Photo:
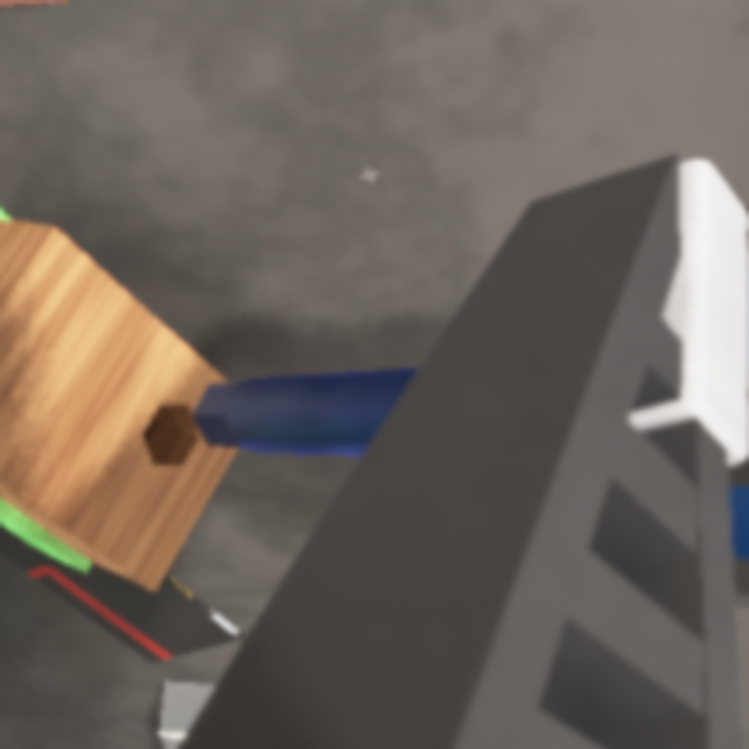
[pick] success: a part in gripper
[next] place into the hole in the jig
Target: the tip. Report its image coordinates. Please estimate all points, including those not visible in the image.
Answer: x=222, y=415

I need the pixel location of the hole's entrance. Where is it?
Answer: x=171, y=435

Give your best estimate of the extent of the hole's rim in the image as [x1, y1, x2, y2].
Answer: [143, 403, 198, 465]

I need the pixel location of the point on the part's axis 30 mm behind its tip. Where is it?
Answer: x=349, y=413

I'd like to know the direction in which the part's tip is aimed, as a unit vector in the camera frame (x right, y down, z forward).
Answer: [-0.69, 0.08, 0.72]

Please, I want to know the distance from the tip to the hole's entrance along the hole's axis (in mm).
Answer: 8.1 mm

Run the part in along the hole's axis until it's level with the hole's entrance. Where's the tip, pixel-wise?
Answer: x=182, y=403

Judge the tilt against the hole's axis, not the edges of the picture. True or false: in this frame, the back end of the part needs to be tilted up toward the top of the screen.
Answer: False

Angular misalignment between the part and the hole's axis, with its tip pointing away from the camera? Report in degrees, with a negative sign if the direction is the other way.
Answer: 14.3

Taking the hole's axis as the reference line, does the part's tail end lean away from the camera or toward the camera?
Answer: toward

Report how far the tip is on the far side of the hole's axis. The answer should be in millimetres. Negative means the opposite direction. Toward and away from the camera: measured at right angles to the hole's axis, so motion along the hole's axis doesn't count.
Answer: 0.3

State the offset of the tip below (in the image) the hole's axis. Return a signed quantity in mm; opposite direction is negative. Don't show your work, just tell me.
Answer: -3.8

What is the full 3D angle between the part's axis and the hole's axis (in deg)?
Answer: 15.7°
